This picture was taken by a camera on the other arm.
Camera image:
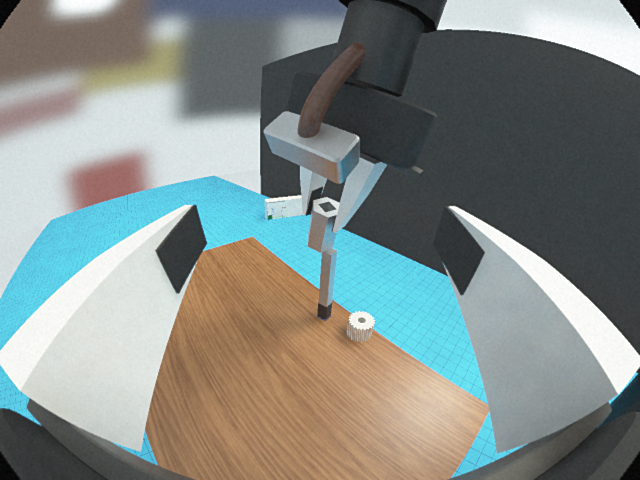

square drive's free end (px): (329, 250)
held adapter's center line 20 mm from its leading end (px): (322, 229)
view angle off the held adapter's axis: 43.8°
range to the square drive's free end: 25.5 cm
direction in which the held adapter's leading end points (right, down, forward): [-0.15, 0.68, 0.71]
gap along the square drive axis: 6 mm
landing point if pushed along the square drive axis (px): (319, 246)
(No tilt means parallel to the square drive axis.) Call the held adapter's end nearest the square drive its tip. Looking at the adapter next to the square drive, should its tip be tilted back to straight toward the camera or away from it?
Its tip should be tilted back toward the camera.
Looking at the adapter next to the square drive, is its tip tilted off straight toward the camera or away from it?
Its tip is tilted off away from the camera.
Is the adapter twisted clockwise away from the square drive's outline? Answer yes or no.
Yes
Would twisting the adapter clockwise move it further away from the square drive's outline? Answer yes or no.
Yes
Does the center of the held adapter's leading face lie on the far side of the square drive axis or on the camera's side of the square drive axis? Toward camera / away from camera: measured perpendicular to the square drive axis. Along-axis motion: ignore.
far side
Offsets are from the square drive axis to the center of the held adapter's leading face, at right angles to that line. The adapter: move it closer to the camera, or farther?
Closer
